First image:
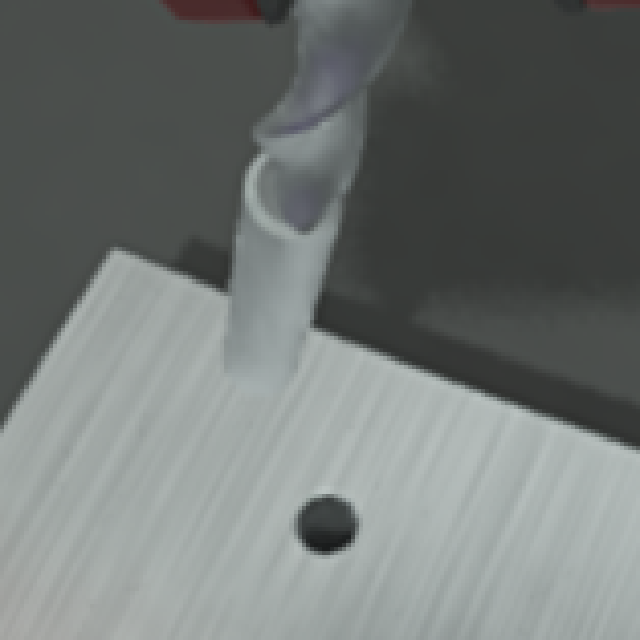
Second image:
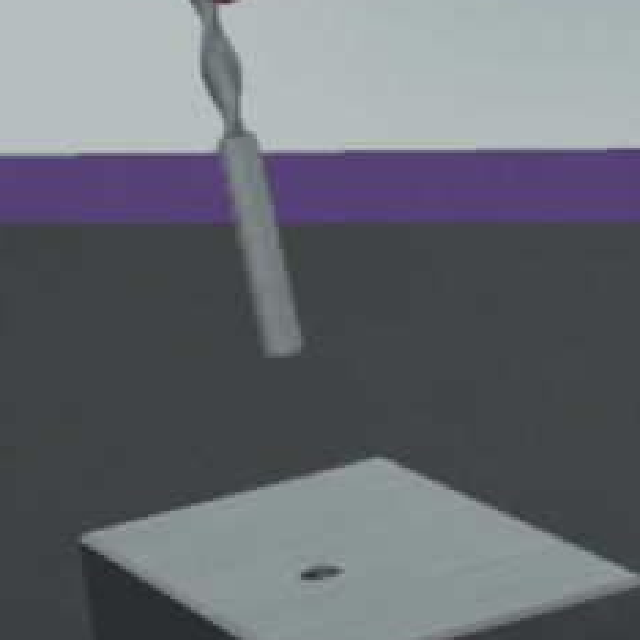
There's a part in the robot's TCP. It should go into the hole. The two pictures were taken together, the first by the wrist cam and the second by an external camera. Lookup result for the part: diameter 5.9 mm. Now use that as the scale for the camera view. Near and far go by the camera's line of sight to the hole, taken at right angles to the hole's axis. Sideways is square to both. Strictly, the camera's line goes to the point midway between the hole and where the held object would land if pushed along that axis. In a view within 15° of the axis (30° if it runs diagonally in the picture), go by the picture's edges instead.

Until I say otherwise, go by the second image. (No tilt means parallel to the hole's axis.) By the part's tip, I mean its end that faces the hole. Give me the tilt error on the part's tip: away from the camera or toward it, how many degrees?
Toward the camera, 19°

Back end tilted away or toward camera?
away

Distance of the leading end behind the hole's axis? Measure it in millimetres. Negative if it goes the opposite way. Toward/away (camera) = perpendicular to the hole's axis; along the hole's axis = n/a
0.2

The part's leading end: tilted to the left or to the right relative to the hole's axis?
Right

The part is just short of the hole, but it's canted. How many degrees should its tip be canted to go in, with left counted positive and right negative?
+4°

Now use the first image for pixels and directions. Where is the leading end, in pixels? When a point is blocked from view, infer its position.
x=259, y=361

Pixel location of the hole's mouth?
x=325, y=523

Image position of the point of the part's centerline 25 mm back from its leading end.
x=284, y=239

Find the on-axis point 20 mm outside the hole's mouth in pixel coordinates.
x=285, y=436

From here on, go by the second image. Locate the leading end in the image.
x=284, y=355

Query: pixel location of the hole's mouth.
x=319, y=572

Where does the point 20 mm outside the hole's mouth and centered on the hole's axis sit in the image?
x=300, y=441

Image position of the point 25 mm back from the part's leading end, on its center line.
x=247, y=188

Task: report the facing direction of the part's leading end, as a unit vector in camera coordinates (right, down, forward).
[0.21, 0.97, -0.13]

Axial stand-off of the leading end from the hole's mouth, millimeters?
33.0 mm

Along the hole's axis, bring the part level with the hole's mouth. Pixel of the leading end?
x=315, y=572

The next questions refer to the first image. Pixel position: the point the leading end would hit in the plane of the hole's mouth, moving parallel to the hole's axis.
x=330, y=520

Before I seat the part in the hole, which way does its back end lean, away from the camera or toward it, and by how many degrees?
Toward the camera, by 16 degrees.

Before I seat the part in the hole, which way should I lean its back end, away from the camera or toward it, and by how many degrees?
Away from the camera, by 16 degrees.
